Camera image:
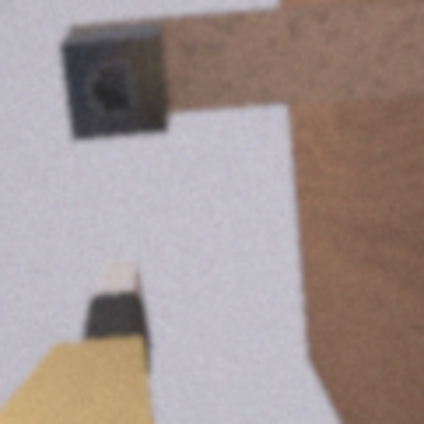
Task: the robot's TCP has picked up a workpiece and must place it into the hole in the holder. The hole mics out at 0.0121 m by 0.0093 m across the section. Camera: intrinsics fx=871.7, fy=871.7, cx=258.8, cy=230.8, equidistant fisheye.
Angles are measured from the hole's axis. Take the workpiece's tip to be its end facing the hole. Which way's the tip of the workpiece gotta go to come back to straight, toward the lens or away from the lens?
Away
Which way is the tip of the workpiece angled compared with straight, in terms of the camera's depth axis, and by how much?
Toward the camera, 7°
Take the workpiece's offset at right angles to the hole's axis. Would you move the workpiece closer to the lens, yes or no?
Yes
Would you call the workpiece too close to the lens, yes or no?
No
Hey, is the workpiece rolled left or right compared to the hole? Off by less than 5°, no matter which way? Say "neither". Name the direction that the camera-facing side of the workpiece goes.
neither
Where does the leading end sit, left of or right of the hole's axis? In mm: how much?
right, 12.7 mm
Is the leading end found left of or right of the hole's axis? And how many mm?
right, 12.7 mm
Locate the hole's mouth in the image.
(114, 89)
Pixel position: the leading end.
(125, 282)
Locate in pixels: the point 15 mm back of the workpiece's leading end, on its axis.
(120, 324)
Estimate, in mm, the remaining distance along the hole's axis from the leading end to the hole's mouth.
Unclear from this far: about 36 to 59 mm. A closer look would help.
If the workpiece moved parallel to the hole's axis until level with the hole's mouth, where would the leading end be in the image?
(137, 211)
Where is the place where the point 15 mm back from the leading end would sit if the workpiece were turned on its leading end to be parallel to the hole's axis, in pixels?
(120, 317)
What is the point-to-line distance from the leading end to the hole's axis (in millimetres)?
33.1 mm
